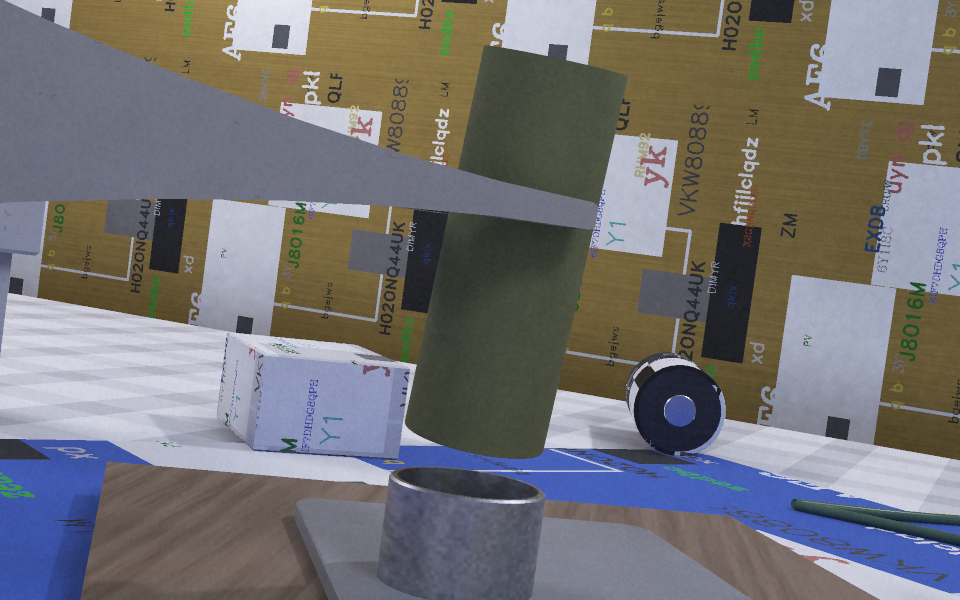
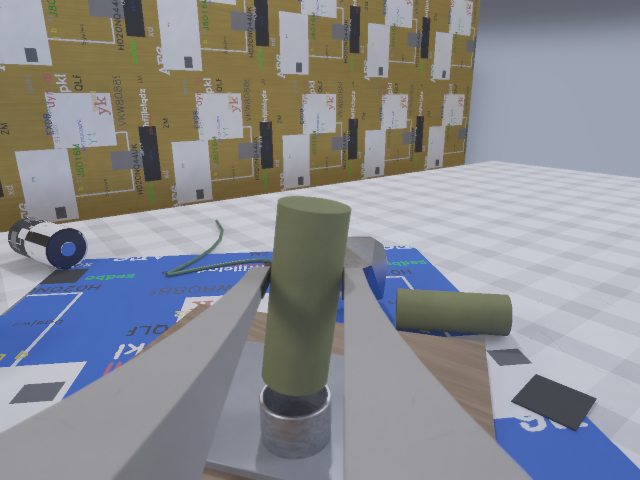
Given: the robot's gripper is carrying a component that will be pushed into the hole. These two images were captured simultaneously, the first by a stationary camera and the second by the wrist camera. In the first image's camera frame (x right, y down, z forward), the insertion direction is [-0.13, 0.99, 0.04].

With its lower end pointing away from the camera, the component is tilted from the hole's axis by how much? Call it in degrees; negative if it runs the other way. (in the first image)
5

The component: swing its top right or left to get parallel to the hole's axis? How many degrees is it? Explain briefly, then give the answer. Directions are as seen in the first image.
Lower end at [474, 435]
50 mm back along its center line: [539, 135]
If it were straight, that would be at [514, 132]
The difference has a component of 24.8 px right
At about 6.23 px/mm, that's 24.8 / 6.23 = 4.0 mm
Its top leans asin(4.0 / 50) = 5° that way, so its lower end points left
Answer: Left, 5 degrees
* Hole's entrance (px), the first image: [467, 482]
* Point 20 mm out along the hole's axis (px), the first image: [484, 362]
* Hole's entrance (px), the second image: [295, 394]
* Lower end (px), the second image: [294, 375]
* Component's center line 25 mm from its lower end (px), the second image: [302, 311]
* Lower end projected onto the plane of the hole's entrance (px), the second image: [295, 394]
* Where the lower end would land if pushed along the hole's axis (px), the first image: [467, 482]
